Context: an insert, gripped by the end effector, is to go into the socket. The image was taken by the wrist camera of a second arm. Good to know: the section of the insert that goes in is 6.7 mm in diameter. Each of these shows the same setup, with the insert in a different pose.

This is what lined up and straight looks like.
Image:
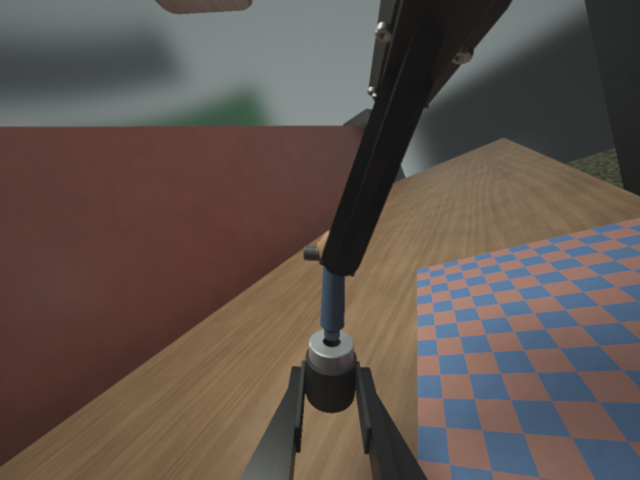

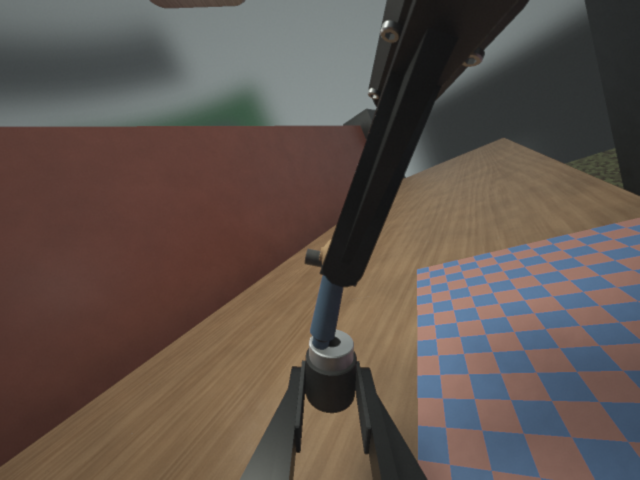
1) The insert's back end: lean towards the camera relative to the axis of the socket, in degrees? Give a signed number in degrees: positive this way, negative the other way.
+0.7

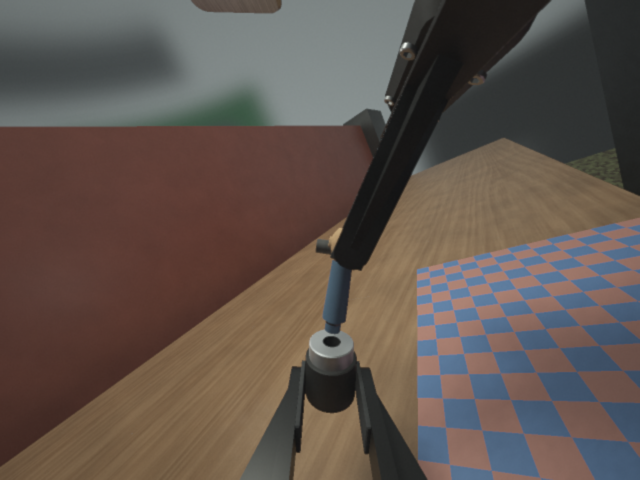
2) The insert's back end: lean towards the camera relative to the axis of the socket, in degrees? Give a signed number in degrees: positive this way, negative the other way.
-7.0
